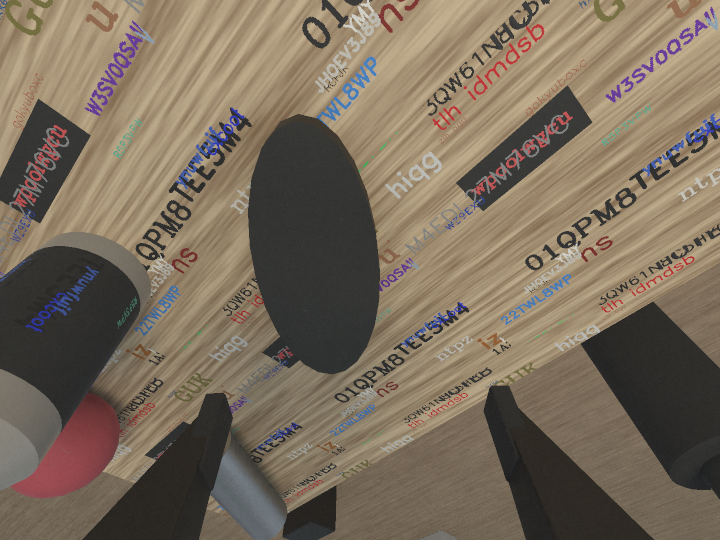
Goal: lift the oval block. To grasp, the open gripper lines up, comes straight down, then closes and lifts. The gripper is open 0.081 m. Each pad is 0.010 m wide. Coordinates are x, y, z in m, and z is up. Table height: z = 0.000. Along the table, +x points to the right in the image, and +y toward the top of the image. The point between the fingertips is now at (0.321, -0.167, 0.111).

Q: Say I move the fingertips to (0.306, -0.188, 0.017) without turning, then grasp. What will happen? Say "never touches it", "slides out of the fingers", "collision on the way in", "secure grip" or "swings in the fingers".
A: never touches it

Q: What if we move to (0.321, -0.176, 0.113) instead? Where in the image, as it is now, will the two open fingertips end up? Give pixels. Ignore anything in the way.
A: (233, 430) and (482, 423)

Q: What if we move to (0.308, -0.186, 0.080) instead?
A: (225, 370) and (425, 365)
